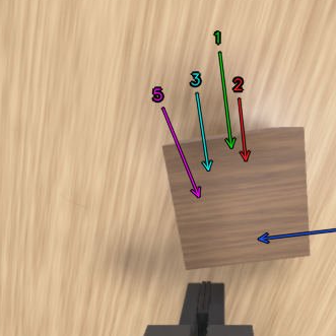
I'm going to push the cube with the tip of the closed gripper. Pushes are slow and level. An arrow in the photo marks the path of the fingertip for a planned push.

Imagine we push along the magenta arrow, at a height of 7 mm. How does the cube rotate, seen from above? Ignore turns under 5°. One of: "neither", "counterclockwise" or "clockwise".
counterclockwise
